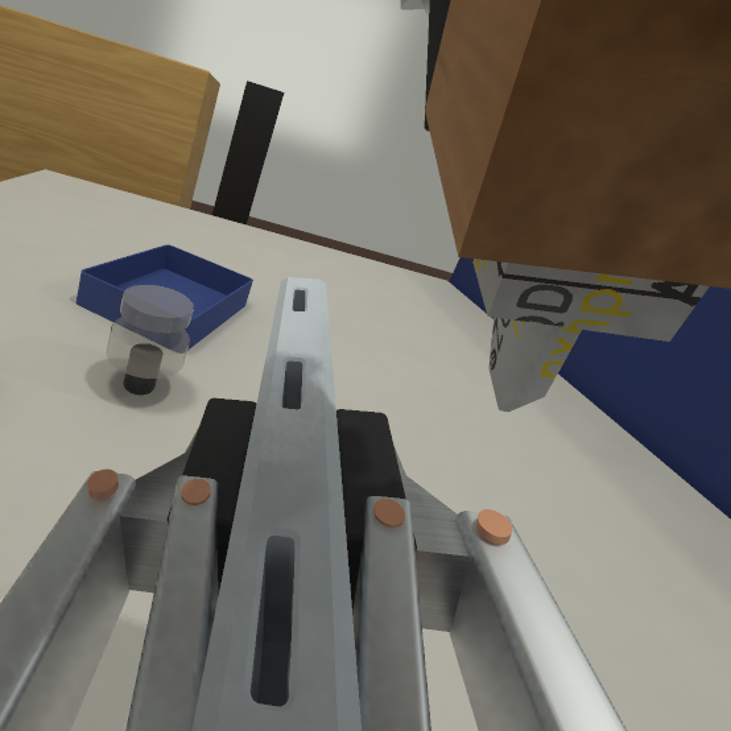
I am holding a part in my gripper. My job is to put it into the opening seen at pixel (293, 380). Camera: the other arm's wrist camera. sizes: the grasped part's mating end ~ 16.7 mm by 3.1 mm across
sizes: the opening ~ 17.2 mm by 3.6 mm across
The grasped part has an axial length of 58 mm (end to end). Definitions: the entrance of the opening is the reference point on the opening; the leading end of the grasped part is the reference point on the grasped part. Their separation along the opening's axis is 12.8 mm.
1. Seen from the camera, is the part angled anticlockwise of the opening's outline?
No
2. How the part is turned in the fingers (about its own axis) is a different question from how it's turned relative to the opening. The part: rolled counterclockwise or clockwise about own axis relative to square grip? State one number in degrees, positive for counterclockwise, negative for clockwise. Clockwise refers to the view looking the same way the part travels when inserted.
-12
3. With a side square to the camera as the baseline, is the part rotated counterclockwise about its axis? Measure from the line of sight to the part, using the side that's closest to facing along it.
Yes
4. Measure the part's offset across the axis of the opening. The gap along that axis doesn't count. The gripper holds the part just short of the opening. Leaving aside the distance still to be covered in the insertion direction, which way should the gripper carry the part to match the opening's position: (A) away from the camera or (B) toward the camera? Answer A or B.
A
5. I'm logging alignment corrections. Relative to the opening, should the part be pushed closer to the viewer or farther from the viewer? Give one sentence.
It should be pushed farther from the viewer.
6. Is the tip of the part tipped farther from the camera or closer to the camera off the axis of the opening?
Farther
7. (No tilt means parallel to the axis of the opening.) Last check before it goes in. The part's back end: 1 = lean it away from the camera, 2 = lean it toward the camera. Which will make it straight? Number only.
1
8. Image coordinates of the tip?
x=498, y=388
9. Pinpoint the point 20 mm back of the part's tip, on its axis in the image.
x=548, y=280
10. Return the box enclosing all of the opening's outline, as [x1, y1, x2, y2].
[281, 358, 302, 406]
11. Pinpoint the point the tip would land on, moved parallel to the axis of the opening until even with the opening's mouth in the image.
x=483, y=458
